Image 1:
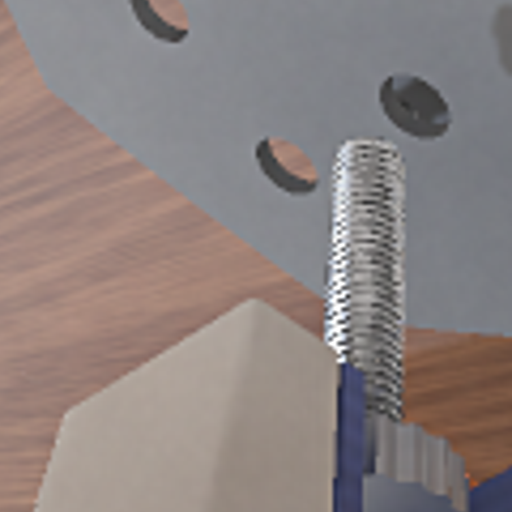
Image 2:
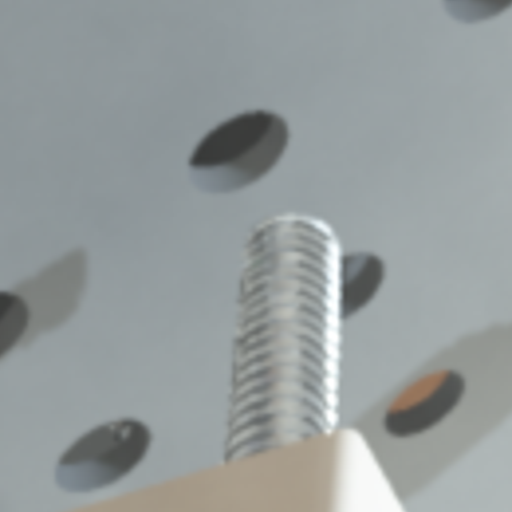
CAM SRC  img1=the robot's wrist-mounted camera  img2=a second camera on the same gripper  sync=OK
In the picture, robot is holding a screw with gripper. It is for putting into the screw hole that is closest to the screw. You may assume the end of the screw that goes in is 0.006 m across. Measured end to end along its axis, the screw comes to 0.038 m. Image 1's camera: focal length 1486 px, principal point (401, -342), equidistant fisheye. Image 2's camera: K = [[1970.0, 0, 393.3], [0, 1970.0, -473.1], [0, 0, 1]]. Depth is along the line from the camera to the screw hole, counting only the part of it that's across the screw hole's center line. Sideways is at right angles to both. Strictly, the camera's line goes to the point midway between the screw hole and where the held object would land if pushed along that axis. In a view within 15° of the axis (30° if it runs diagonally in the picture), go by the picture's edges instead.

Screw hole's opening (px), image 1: (414, 106)
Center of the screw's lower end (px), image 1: (368, 160)
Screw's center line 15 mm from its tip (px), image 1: (364, 290)
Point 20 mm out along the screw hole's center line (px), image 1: (293, 250)
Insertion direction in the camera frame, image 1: [0.48, -0.35, 0.80]
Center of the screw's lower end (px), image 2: (292, 248)
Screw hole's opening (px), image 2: (238, 152)
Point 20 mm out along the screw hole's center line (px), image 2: (378, 409)
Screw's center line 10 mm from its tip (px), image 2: (283, 377)
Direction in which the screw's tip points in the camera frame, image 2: [0.00, -0.39, 0.92]
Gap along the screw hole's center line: 8.0 mm
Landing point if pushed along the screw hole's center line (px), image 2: (240, 153)
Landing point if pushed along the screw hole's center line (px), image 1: (413, 106)

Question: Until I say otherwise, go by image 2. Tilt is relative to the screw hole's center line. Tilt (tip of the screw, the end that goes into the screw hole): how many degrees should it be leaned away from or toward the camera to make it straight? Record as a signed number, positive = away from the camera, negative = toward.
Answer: -18°

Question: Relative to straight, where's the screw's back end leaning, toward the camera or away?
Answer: It's leaning toward the camera.

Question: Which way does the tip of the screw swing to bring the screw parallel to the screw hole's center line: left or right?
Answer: Left

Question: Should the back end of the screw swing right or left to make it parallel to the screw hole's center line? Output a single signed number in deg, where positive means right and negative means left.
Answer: 22
